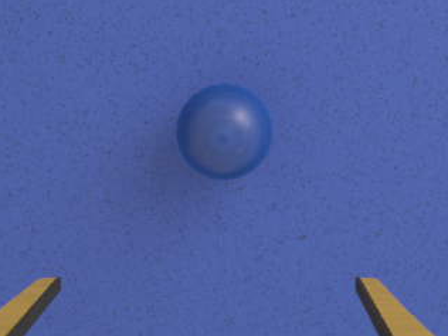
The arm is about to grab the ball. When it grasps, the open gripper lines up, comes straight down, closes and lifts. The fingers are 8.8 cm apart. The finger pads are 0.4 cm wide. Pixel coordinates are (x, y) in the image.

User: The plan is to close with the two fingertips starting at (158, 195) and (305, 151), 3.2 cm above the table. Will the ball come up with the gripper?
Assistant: No
